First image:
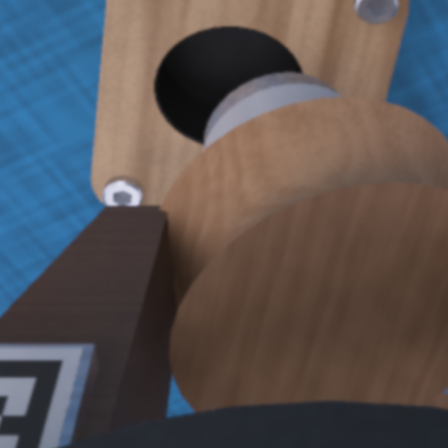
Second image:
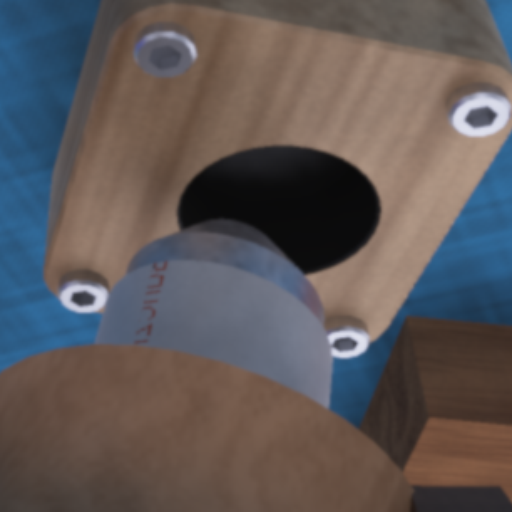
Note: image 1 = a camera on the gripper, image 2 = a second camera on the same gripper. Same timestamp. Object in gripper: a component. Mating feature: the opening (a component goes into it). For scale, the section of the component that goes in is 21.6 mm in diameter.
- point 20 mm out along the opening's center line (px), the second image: (297, 375)
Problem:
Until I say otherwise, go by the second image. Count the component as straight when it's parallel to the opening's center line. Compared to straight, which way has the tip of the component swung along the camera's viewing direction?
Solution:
Away from the camera
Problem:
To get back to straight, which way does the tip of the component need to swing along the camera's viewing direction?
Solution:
Toward the camera
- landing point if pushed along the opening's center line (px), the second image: (228, 213)
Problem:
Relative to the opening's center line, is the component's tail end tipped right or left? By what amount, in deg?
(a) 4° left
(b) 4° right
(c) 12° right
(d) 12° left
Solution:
d
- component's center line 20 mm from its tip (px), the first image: (299, 192)
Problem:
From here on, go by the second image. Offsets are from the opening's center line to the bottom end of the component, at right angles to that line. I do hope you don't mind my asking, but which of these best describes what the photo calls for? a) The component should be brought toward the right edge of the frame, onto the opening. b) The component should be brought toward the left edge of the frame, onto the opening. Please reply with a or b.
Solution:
a
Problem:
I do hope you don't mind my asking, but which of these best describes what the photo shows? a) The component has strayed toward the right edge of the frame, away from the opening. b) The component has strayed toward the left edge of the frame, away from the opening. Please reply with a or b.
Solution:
b
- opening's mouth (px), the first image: (230, 89)
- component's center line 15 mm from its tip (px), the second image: (209, 369)
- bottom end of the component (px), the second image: (231, 250)
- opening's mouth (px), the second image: (277, 215)
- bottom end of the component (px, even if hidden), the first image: (267, 107)
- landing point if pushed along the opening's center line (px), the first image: (266, 87)
